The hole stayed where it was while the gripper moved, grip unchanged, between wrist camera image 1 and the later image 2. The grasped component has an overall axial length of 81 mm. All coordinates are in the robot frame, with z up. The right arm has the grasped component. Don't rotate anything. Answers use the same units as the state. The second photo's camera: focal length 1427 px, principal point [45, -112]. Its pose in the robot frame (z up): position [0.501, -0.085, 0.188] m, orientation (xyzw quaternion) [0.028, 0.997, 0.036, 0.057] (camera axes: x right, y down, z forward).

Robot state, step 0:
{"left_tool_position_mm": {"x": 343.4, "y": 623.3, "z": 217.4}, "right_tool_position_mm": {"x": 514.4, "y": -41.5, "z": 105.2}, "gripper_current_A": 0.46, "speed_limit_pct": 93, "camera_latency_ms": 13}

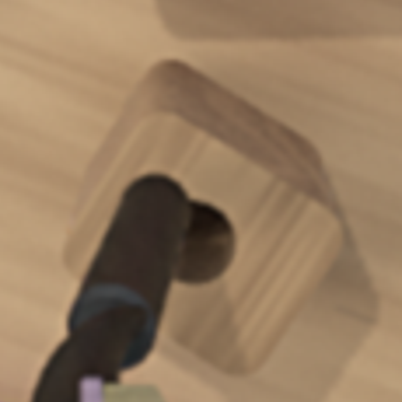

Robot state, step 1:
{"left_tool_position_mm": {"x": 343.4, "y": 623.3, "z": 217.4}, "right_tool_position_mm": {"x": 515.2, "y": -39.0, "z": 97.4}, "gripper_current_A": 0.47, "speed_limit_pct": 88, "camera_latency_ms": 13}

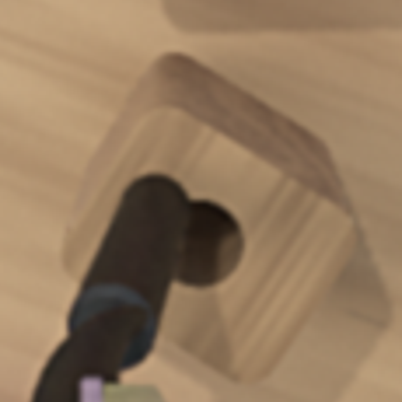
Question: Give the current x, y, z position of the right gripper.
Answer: {"x": 515.2, "y": -39.0, "z": 97.4}
